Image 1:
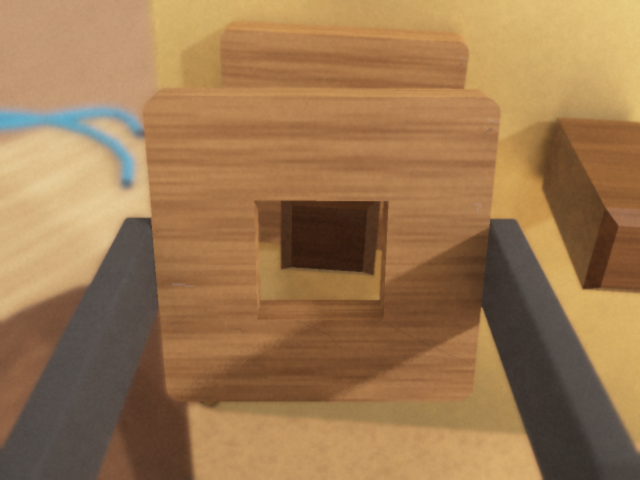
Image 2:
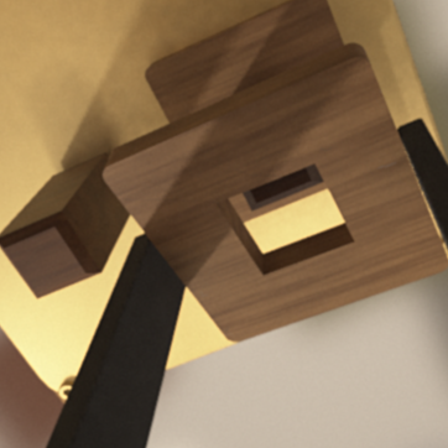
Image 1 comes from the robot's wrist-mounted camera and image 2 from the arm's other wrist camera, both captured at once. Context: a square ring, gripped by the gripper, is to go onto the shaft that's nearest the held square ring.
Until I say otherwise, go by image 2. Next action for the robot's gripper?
Tilt the square ring's rear end 11° closer to the camera, pivoting on its leading end. Move the square ring 2 mm left and 3 mm closer to the camera. Then slide it straight on.
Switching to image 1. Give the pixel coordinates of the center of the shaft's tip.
[328, 239]
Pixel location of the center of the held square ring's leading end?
[320, 244]
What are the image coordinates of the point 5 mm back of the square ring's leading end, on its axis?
[320, 261]
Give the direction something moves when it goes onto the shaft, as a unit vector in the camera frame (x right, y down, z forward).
[0.07, -0.53, 0.84]
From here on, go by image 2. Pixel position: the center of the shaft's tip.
[271, 166]
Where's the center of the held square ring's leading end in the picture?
[286, 202]
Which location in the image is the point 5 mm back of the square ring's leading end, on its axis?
[287, 222]
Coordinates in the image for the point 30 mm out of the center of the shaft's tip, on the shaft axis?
[274, 263]
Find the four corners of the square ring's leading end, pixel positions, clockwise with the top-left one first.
[105, 151], [359, 36], [443, 246], [232, 321]
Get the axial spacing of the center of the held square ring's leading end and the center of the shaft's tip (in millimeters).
7
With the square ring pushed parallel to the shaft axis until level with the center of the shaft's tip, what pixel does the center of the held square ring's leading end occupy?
[284, 184]
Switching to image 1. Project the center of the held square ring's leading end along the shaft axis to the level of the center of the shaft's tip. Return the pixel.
[324, 215]
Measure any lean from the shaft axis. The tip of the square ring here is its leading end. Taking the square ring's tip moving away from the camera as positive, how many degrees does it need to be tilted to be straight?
-11°
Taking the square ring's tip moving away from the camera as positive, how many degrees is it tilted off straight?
11°
